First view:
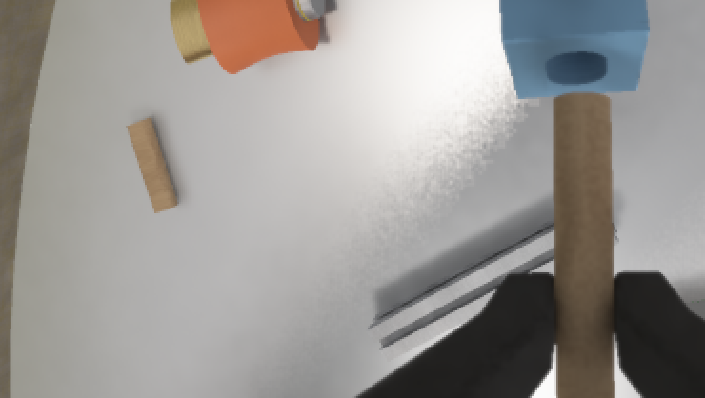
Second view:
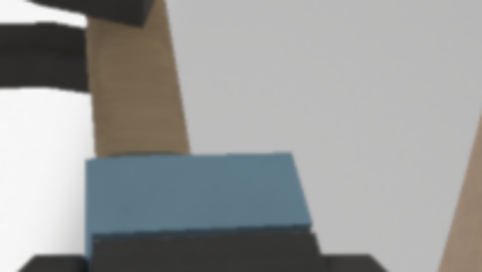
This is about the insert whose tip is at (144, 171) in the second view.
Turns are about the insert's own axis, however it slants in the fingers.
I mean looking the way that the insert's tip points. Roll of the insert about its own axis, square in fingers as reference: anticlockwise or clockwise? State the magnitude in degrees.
anticlockwise, 2°
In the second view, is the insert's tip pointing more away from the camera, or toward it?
toward
